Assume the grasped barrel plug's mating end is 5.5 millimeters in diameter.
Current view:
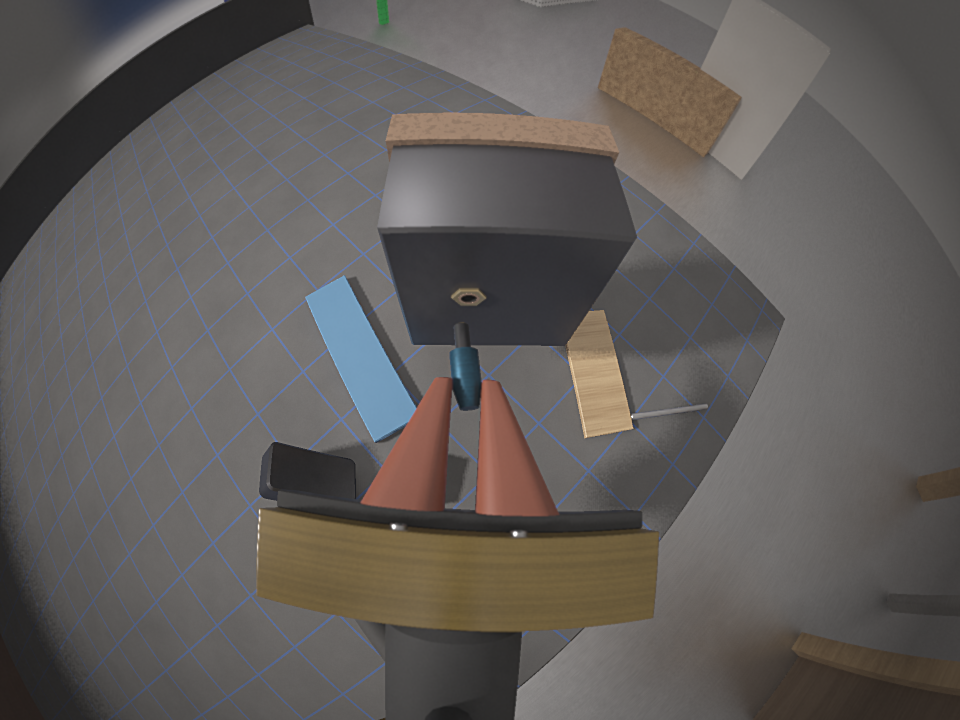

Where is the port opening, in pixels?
x=468, y=298
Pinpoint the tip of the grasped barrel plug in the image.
x=460, y=324
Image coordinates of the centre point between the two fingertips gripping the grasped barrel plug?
x=467, y=381
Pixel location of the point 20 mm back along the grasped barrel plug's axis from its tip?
x=466, y=376
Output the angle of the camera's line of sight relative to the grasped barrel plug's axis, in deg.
64.5
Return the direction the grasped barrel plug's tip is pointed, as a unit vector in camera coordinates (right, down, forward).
[-0.11, -0.93, 0.34]
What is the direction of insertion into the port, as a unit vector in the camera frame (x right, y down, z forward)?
[-0.01, -0.94, 0.34]
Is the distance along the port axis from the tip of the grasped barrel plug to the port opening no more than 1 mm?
no
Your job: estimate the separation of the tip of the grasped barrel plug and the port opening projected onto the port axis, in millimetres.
10.7
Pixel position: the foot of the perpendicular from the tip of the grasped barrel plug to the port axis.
x=468, y=324
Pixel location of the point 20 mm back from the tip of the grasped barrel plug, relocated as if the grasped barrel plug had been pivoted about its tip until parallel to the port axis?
x=460, y=377
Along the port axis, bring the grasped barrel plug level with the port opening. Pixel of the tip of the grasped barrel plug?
x=461, y=298
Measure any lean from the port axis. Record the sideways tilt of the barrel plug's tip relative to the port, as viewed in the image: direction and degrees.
Left, 5.3°
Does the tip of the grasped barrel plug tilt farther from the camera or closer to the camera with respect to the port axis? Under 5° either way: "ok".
ok
